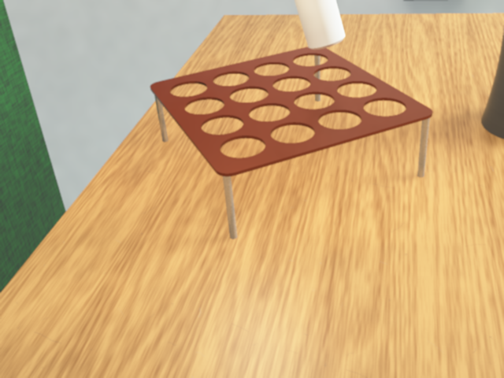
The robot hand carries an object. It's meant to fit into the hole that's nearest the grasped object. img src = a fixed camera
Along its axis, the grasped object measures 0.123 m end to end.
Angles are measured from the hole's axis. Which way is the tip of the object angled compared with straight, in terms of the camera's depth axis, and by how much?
Toward the camera, 6°
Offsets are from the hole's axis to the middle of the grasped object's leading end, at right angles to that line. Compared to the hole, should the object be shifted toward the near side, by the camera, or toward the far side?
Toward the far side, 5.9 mm.
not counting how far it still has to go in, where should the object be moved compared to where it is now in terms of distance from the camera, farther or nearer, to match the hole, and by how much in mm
farther, 5.9 mm
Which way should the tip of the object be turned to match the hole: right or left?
Left
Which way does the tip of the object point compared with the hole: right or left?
Right
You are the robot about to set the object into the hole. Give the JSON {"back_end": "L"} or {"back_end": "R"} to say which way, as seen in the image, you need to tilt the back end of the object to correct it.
{"back_end": "R"}
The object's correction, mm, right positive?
3.8 mm
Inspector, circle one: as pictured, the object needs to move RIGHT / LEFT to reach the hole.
Right
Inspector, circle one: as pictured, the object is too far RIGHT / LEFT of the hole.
Left
